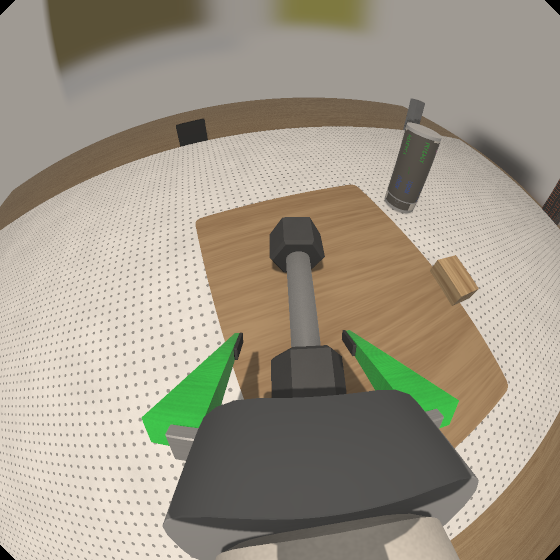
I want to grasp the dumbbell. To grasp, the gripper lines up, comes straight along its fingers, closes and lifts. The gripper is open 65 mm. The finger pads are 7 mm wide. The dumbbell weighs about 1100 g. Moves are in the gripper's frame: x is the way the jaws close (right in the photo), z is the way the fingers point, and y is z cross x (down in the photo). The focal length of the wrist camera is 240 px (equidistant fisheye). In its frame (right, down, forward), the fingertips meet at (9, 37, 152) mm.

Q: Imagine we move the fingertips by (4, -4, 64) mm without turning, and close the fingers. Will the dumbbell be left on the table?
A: No.

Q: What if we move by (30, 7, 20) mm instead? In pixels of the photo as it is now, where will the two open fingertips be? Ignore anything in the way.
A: (287, 334) and (371, 330)

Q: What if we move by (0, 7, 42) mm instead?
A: (250, 325) and (328, 323)

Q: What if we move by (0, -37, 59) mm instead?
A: (250, 270) and (325, 269)

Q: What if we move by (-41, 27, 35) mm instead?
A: (203, 349) and (280, 351)
